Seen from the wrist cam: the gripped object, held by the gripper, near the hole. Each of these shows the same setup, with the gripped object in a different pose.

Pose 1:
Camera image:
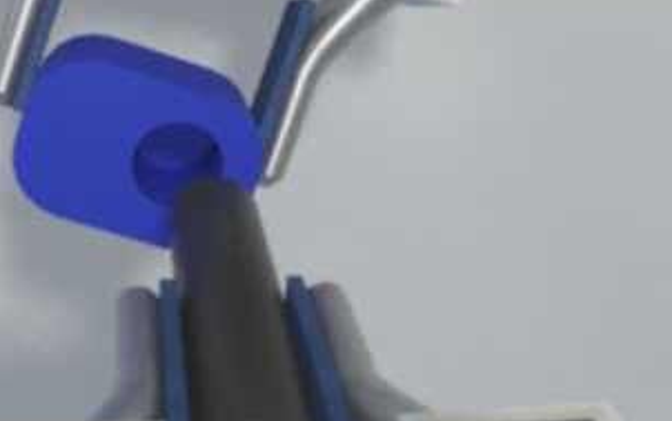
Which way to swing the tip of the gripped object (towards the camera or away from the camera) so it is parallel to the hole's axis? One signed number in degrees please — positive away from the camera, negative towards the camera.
2
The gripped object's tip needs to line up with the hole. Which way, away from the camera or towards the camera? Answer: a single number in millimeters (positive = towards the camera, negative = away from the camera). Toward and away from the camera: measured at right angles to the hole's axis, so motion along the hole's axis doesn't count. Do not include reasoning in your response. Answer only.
5.9

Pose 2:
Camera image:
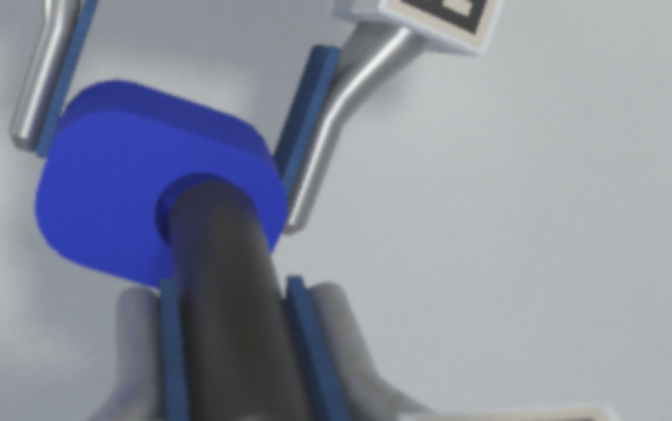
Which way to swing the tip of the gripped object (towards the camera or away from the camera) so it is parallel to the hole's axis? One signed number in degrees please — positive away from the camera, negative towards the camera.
2
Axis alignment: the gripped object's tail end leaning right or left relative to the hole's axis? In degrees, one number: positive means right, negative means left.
1
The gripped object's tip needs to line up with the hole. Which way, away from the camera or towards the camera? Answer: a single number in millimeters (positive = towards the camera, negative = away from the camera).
0.4
